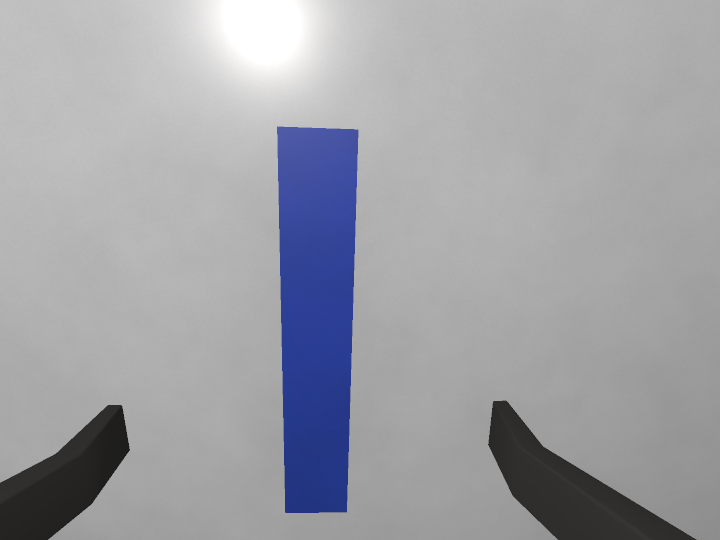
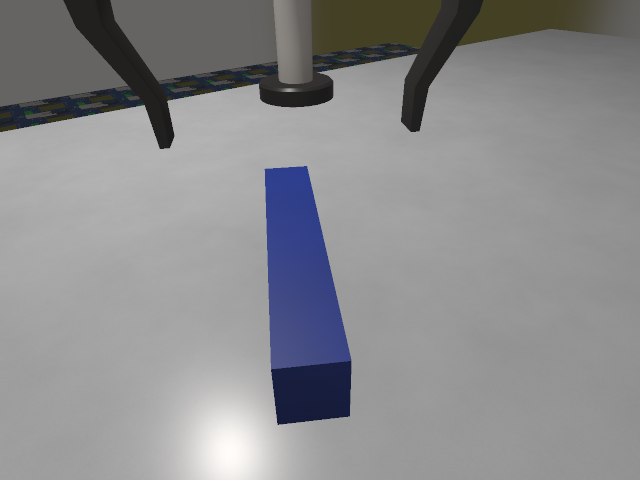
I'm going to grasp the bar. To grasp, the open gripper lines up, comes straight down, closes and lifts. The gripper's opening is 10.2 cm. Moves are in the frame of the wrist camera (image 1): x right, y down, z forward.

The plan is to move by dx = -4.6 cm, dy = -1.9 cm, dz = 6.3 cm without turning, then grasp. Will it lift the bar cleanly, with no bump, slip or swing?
No.
